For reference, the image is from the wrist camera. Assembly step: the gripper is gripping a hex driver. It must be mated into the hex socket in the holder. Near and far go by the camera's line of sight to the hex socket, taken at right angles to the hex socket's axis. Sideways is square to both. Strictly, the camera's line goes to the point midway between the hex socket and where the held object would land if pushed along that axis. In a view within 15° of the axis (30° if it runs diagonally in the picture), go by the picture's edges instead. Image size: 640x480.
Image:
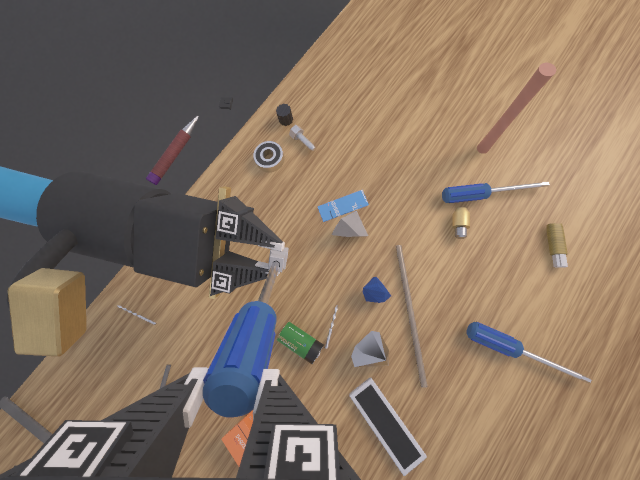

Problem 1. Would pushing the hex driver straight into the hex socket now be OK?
Yes. It's lined up and straight, so push it straight in.
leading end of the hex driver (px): (275, 264)
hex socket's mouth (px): (276, 264)
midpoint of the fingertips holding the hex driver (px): (236, 375)
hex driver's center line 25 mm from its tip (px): (271, 278)
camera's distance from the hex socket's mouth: 23.4 cm
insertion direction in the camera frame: [-0.01, -0.28, 0.96]
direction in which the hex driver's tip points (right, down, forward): [-0.01, -0.28, 0.96]
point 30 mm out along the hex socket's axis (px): (270, 280)
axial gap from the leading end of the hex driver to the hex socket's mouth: 0.2 mm
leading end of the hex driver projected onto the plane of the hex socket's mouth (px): (275, 264)
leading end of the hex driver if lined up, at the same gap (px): (276, 264)
